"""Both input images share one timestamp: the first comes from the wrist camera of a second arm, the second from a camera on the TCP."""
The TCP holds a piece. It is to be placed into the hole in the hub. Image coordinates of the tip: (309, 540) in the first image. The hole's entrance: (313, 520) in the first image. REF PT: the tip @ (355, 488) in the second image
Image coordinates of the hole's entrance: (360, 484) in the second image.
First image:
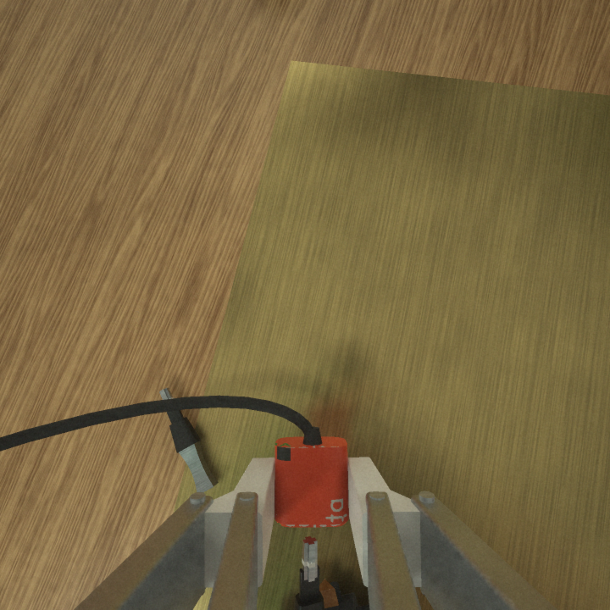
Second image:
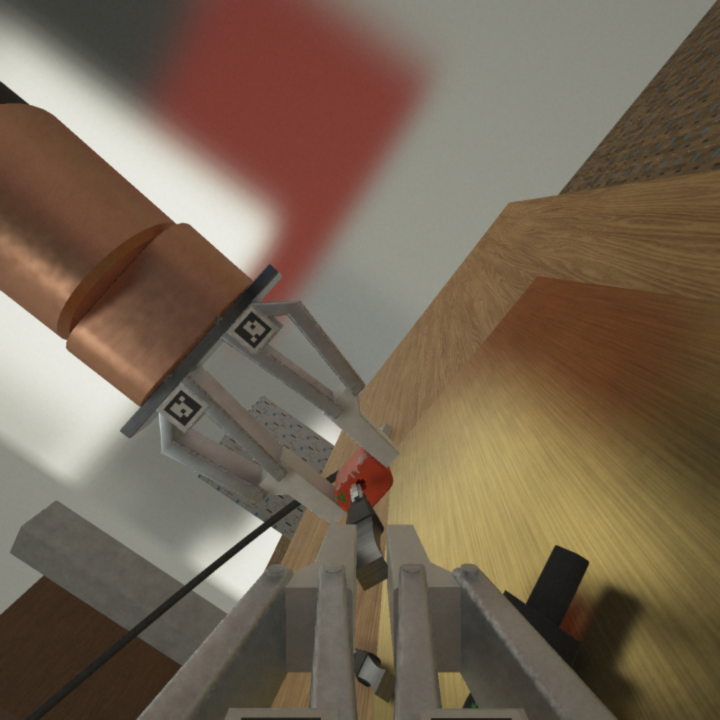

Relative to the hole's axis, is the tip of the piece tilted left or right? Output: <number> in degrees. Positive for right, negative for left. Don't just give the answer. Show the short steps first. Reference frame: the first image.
Tip at (309, 540)
20 mm back along its center line: (309, 593)
If it were straight, that would be at (310, 597)
The difference has a component of 0.8 px left
At about 2.62 px/mm, that's 0.8 / 2.62 = 0.3 mm
Its rear end leans asin(0.3 / 20) = 1° that way, so its tip points right
Answer: 1
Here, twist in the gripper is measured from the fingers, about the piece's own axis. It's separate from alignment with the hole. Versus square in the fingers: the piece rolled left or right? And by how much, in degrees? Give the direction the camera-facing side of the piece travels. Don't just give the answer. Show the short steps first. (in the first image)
Across its tip, its midline runs from (303, 541) to (316, 539)
Square in the fingers, that would run from (305, 543) to (314, 537)
So it's rolled about 27° left
Answer: left, 27°
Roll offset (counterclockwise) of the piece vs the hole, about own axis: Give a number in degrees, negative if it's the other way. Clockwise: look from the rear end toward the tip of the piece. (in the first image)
-20
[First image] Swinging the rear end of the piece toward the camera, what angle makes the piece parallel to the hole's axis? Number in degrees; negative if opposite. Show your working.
Tip at (309, 540)
20 mm back along its center line: (309, 593)
If it were straight, that would be at (310, 597)
The difference has a component of 3.7 px away from the camera
At about 1.69 px/mm, that's 3.7 / 1.69 = 2.2 mm
Its rear end leans asin(2.2 / 20) = 6° that way, so its tip points toward the camera
Answer: 6
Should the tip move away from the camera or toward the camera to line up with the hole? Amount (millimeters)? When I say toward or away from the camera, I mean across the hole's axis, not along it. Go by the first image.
away, 2.3 mm
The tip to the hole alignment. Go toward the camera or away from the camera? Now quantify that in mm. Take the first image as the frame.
away, 2.3 mm
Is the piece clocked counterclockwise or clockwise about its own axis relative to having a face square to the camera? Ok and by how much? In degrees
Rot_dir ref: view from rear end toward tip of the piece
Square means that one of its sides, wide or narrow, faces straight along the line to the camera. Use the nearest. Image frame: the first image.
Can't tell exactly from this view: probably between 40° clockwise and 6° clockwise. I'd look again from closer, or from another side.
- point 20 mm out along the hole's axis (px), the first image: (313, 575)
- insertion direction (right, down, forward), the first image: [-0.01, -0.99, 0.15]
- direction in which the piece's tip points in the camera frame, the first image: [0.01, -1.00, 0.04]
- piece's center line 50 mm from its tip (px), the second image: (368, 548)
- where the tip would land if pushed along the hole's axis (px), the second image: (355, 483)
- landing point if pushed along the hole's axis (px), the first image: (309, 522)
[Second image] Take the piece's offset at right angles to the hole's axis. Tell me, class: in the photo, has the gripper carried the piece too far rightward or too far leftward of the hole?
It has carried it too far leftward.
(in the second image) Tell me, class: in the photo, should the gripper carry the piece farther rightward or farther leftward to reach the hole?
It should carry it farther rightward.
